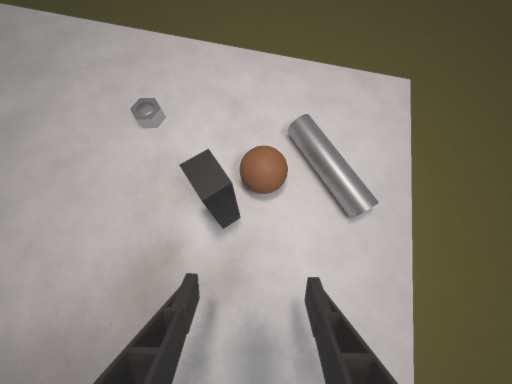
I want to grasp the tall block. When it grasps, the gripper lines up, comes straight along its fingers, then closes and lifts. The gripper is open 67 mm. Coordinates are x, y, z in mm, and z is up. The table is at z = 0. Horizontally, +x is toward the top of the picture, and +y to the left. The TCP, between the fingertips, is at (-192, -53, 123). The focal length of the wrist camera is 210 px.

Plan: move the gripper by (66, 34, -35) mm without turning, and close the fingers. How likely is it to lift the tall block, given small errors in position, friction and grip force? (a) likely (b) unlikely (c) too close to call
c
